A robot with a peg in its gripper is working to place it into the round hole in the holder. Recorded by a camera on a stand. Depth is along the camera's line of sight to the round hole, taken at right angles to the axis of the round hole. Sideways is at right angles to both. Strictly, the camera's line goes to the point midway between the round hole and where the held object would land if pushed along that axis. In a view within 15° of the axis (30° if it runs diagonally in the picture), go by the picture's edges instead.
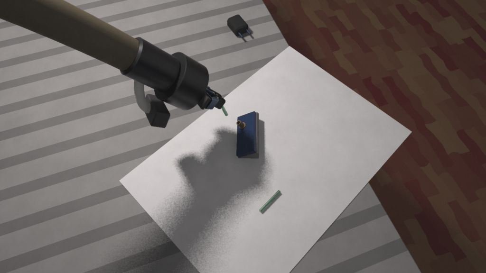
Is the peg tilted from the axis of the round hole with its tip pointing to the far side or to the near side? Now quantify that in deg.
Hard to tell from this view: somewhere between 10 degrees to the near side and 20 degrees to the far side. I'd look again from closer, or from another side.

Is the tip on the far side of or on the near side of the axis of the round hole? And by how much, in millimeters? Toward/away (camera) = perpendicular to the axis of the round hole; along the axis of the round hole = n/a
Can't tell exactly from this view: somewhere between 4 mm to the near side and 8 mm to the far side. I'd look again from closer, or from another side.

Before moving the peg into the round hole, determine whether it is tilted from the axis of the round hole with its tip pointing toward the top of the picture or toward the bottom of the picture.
Down

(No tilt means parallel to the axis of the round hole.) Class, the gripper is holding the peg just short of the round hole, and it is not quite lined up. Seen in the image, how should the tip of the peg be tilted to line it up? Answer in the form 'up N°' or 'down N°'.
up 18°
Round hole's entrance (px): (238, 122)
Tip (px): (226, 114)
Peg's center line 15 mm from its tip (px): (223, 108)
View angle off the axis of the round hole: 46 degrees
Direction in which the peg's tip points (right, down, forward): [0.32, 0.62, 0.72]
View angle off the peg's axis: 49 degrees
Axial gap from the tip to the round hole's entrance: 33 mm
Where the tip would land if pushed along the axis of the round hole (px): (237, 123)
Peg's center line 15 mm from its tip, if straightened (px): (221, 110)
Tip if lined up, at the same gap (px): (227, 114)
